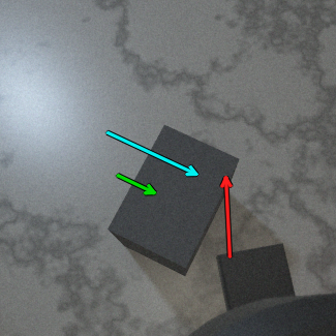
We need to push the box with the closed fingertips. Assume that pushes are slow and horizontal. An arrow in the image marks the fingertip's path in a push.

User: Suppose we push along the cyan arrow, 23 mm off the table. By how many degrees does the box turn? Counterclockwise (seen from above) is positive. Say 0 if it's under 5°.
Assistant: -41

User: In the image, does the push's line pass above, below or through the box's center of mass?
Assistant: Above it

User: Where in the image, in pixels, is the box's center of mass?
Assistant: [175, 207]

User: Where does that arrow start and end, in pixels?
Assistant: From [107, 132] to [196, 174]
